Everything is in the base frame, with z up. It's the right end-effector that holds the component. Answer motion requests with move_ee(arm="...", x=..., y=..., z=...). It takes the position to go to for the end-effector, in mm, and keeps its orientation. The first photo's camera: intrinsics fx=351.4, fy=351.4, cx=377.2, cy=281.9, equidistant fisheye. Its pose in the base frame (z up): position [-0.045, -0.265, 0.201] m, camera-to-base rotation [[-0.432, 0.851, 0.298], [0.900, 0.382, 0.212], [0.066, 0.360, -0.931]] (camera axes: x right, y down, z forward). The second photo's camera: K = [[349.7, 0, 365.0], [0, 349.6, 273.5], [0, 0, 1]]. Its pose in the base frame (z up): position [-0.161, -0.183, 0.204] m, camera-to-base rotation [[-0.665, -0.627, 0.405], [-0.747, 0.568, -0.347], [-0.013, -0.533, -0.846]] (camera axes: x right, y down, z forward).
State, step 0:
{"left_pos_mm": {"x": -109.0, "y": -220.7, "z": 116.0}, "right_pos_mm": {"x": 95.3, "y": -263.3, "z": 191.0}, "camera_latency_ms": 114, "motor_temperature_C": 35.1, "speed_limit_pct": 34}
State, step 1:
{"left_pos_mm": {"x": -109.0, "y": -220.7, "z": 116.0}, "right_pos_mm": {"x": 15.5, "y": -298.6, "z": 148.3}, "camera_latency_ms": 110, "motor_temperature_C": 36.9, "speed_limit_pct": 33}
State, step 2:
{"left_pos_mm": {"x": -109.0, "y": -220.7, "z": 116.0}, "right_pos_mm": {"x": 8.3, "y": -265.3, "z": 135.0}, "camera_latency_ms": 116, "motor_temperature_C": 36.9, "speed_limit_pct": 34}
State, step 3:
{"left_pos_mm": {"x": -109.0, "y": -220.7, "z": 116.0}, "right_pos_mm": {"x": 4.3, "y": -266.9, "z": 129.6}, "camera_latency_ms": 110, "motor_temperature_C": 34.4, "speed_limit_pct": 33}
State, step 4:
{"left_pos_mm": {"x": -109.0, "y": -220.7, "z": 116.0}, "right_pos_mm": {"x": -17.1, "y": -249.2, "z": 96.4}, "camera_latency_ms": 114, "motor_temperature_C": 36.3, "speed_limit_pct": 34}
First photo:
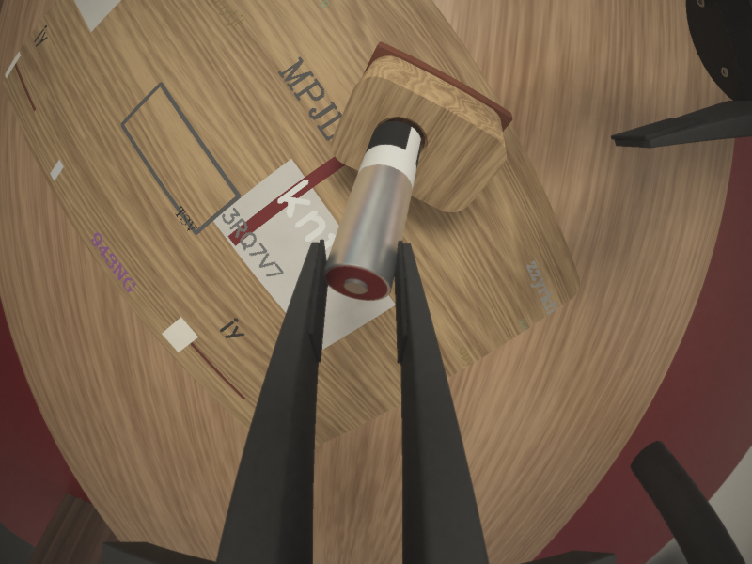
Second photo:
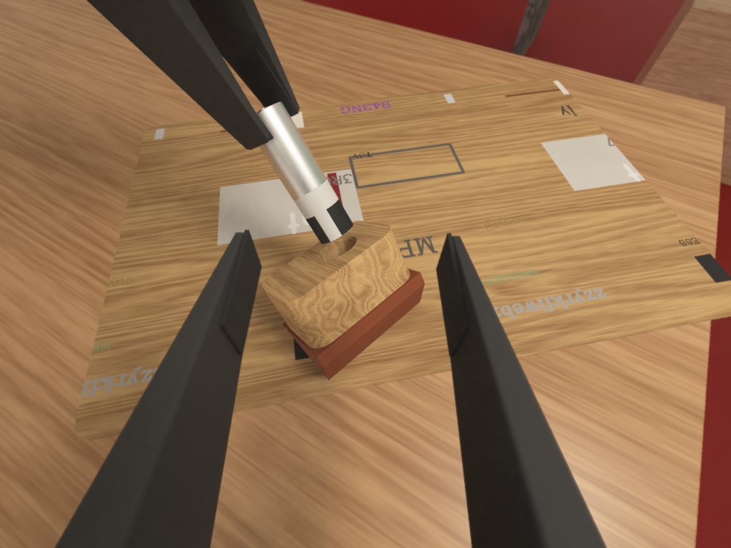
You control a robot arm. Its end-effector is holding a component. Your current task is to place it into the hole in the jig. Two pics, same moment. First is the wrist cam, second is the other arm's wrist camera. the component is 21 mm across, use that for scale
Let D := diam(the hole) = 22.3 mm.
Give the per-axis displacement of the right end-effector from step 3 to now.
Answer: {"x": -21.4, "y": 17.7, "z": -33.2}
